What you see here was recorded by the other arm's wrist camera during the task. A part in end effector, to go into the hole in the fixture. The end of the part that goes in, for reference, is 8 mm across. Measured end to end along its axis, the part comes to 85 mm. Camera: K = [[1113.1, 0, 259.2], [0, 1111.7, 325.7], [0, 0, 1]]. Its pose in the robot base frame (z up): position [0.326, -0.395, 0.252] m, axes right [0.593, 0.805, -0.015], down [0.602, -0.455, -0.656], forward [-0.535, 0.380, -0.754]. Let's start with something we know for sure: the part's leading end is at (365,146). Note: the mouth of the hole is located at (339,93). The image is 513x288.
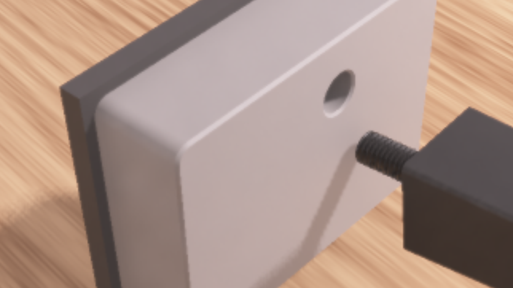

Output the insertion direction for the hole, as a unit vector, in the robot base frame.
[-0.98, -0.21, 0.00]

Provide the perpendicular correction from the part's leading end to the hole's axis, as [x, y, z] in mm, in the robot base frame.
[1.5, -7.2, 17.6]

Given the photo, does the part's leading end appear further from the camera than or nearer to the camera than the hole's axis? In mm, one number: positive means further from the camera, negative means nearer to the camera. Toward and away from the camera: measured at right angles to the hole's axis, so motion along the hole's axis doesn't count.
17.6

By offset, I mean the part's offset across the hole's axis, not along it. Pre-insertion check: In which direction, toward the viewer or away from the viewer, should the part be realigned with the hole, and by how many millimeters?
Toward the viewer, 17.6 mm

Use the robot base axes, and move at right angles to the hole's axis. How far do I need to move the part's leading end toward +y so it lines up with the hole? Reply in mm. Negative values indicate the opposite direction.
-7.2

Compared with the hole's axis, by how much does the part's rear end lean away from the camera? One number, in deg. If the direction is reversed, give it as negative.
-4

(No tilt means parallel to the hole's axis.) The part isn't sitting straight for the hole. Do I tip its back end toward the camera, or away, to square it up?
Away

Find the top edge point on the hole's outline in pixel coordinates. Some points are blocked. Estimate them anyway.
(350,73)

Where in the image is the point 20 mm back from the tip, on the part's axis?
(438,180)

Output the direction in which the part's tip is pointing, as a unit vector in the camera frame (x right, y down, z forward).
[-0.74, -0.44, 0.51]

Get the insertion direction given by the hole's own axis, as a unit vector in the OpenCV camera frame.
[-0.75, -0.50, 0.45]

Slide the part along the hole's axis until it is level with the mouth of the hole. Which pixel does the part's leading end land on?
(357,142)

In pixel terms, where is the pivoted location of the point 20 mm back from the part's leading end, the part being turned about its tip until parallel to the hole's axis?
(438,185)
